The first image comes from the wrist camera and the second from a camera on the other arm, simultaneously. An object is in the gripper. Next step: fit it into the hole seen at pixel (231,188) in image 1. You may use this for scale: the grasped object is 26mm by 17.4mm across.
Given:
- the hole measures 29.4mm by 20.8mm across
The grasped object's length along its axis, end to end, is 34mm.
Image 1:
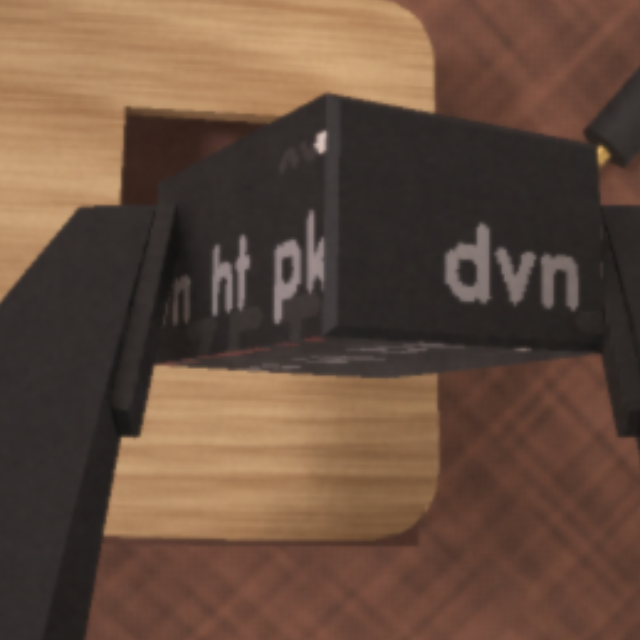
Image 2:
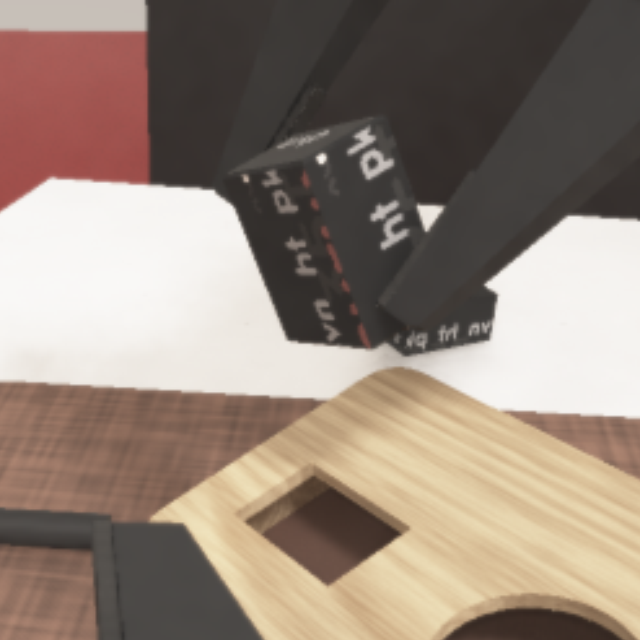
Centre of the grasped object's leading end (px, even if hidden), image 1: (273,286)
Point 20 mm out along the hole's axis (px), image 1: (247,147)
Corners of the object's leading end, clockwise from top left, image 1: (162,192), (378,221), (377,371), (155,358)
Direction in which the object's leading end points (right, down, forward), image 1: [-0.53, 0.20, 0.83]
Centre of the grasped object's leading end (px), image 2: (364,324)
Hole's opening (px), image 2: (318,520)
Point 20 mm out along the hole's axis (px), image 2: (303,445)
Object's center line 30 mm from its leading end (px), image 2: (307,170)
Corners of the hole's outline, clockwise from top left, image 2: (233,513), (311,462), (412,528), (327,586)
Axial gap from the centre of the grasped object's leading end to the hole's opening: 36 mm
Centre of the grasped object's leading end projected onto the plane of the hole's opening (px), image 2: (385,469)
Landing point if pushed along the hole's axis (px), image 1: (238,328)
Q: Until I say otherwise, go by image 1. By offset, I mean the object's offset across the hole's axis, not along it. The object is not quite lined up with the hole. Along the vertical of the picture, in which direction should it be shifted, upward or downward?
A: Upward
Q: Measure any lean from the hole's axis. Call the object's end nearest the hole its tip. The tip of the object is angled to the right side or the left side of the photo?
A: It is angled to the left side.
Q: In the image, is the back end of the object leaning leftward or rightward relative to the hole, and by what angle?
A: Rightward, 19°
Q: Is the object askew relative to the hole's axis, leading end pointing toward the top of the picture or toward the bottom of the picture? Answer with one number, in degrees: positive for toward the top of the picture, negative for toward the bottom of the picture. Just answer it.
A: 1
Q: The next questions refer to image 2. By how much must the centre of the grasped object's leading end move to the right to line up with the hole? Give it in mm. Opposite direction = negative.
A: -14
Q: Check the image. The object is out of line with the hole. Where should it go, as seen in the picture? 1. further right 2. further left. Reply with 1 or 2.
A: 2
